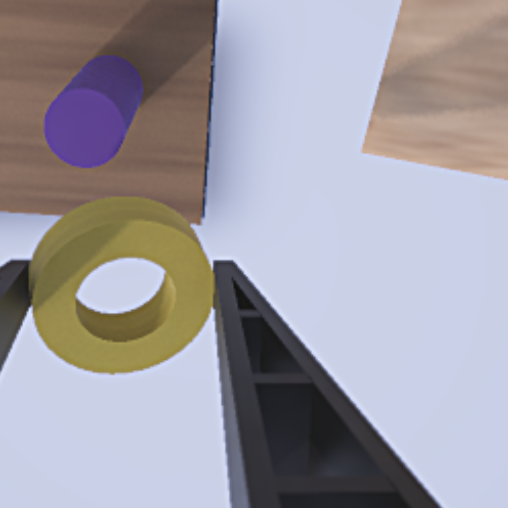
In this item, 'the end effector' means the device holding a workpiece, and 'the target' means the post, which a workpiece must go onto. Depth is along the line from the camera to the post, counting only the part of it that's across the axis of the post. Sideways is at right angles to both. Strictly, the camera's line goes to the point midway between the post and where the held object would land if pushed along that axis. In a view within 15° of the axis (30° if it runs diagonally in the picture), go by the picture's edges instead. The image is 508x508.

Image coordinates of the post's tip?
(84, 129)
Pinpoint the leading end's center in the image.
(117, 273)
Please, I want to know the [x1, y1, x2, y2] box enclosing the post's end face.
[43, 88, 124, 167]
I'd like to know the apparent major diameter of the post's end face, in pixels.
82 px
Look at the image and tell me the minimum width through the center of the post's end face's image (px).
77 px
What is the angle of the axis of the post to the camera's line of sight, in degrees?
17 deg
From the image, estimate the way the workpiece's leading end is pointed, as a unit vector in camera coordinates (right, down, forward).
[-0.24, -0.51, 0.83]
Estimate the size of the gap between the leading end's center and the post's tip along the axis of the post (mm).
11.9 mm
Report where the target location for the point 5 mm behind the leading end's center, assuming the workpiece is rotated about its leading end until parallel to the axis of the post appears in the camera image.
(113, 287)
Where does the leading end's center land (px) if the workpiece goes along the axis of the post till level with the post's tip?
(126, 244)
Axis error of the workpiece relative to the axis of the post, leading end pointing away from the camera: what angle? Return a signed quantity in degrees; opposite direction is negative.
-2
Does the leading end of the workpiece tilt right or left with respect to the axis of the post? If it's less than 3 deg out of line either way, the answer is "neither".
Left
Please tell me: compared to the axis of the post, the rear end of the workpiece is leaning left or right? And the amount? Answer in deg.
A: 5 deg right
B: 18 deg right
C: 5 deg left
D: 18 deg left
B
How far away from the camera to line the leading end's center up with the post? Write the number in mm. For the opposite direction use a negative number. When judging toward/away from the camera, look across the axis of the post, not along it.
-14.9
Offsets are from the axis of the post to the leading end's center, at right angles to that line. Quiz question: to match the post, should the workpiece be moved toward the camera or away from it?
Toward it
